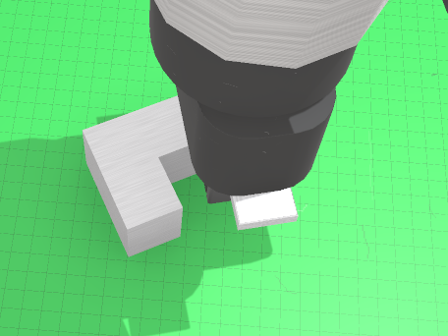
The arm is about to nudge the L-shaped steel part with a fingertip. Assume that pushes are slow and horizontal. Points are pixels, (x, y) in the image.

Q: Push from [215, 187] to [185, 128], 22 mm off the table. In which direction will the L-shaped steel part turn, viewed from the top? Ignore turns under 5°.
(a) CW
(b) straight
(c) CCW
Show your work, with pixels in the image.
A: In the image, it goes mostly up.
The center of mass is at [163, 158]. Projected to the push's height, it's at [163, 153].
The push's line passes right of the center of mass.
Pushing up, right of the center of mass, turns it counterclockwise.
Answer: c
